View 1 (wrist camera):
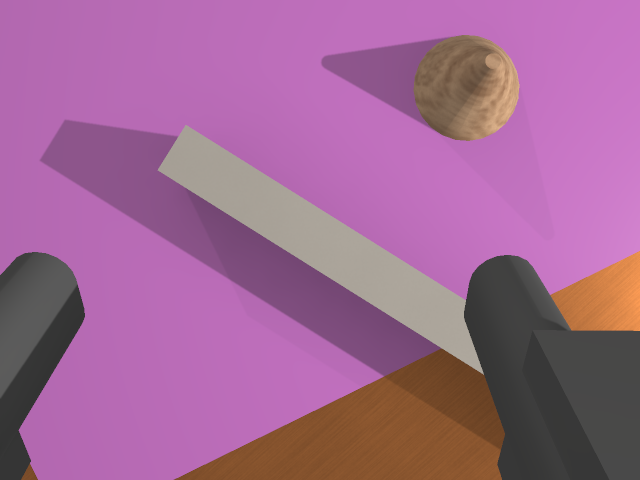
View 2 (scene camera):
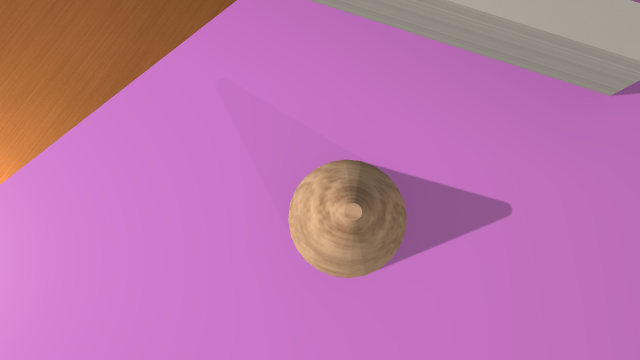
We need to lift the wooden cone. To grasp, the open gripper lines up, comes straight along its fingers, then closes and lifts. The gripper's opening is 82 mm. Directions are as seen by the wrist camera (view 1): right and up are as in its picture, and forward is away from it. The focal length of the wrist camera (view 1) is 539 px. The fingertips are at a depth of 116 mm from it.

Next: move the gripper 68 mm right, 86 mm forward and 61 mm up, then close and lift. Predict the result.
It slips out of the fingers as they lift.

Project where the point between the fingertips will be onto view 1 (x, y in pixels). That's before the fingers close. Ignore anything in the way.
[474, 106]

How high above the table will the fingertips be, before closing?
13 mm

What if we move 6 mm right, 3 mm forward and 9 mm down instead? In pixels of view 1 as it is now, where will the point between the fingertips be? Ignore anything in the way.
[302, 330]

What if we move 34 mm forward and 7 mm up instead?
[284, 253]
